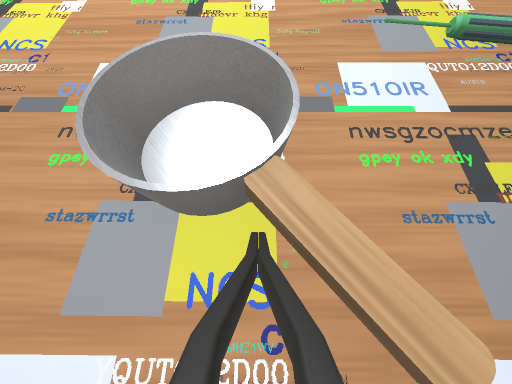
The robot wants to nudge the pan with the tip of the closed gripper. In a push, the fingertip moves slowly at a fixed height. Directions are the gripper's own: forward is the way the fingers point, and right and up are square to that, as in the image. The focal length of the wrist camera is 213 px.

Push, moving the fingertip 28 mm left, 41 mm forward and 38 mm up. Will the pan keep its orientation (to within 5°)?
Yes.

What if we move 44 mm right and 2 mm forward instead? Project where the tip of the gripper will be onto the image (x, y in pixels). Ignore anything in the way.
[332, 241]
